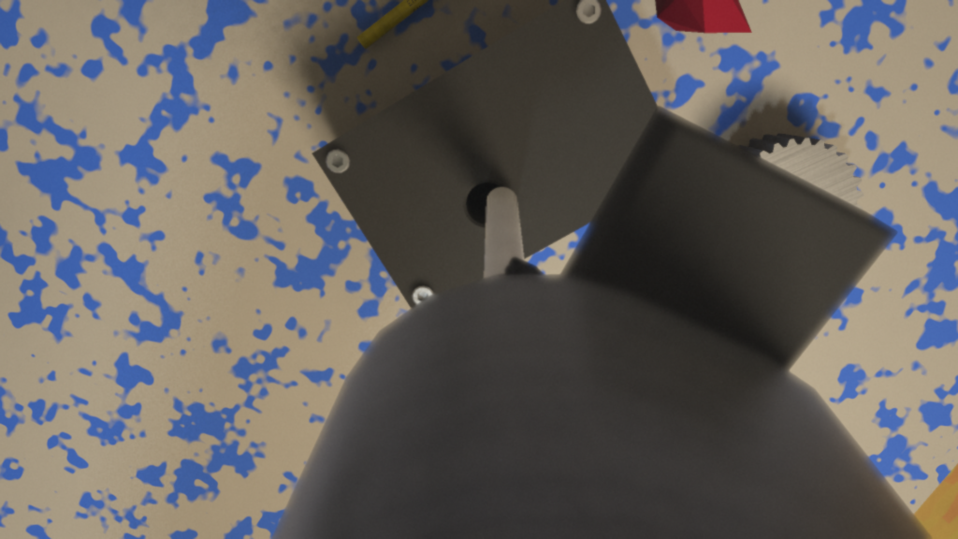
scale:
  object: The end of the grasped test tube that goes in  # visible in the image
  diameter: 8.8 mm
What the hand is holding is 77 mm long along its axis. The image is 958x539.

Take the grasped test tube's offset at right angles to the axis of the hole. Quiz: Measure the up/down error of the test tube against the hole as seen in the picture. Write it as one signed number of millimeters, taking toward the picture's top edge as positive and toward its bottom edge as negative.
+1.4 mm
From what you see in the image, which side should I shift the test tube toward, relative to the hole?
The left
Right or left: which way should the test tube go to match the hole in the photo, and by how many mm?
Left, 4.1 mm
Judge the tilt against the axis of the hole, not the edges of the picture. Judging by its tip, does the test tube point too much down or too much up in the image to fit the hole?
up
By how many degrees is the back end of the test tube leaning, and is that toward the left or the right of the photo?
2°, toward the left.
